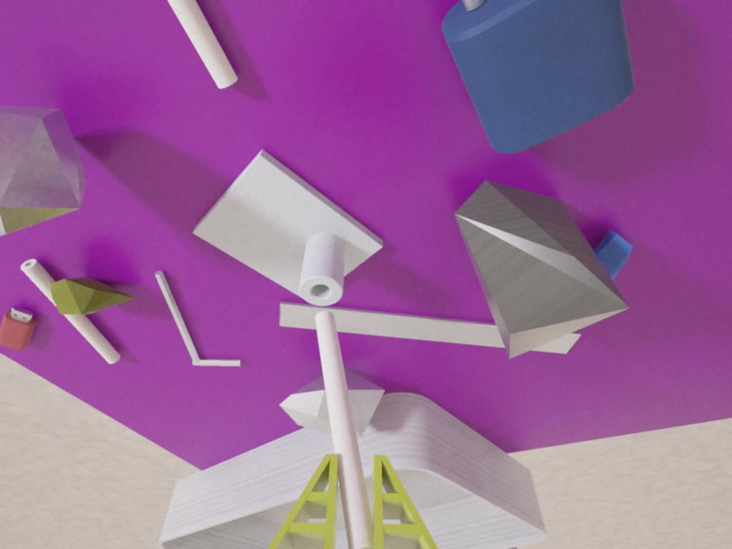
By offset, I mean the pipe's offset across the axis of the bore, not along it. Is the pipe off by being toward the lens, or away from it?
Toward the lens, 1.9 mm.

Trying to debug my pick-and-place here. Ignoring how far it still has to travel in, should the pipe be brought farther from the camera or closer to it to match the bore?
Farther

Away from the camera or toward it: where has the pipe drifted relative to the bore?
Toward it

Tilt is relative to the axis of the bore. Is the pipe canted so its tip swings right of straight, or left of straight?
Left

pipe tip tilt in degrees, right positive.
-11

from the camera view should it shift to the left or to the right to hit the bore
to the left

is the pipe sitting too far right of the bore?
yes

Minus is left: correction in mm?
-2.1 mm
